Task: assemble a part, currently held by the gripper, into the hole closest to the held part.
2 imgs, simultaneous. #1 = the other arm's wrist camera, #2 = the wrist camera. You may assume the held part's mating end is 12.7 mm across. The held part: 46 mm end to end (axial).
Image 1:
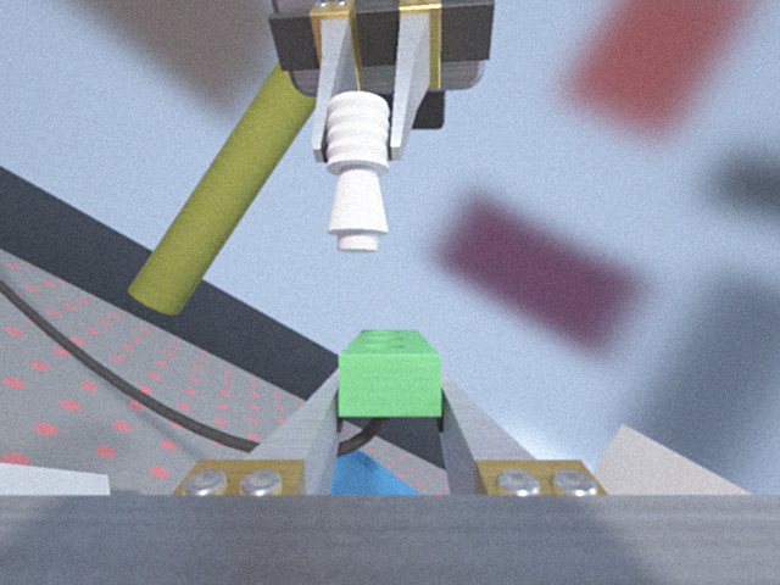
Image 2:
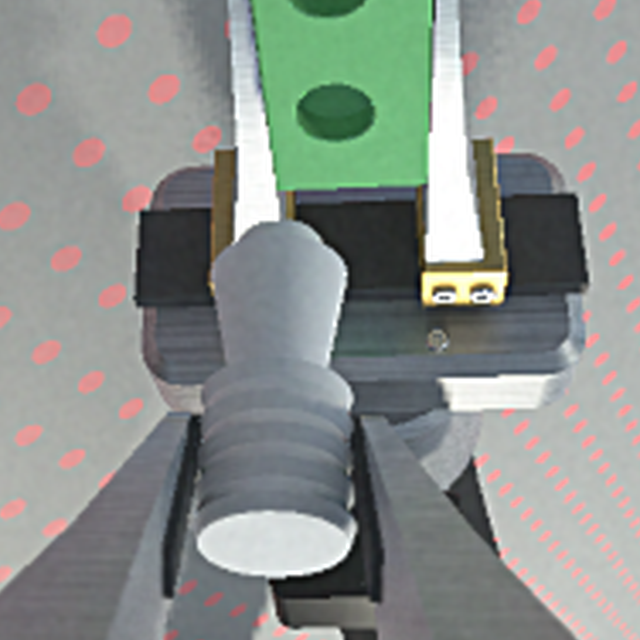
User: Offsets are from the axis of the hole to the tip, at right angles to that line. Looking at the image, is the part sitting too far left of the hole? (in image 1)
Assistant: Yes
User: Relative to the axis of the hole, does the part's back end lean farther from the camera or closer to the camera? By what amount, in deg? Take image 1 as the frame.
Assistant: 0 degrees
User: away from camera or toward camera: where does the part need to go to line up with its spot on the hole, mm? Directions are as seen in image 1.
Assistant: toward camera, 4 mm
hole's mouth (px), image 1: (383, 346)
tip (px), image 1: (357, 250)
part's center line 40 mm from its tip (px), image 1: (358, 124)
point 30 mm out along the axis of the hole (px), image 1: (383, 248)
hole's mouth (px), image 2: (334, 113)
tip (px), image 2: (279, 245)
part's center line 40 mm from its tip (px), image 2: (274, 500)
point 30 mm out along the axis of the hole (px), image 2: (337, 259)
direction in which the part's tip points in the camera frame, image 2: [0.02, -0.77, 0.64]
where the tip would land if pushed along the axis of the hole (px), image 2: (282, 101)
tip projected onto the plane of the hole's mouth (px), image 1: (357, 345)
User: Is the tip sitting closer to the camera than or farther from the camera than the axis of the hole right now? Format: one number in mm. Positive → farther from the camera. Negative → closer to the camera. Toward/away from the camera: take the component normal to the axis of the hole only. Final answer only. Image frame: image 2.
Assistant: -3
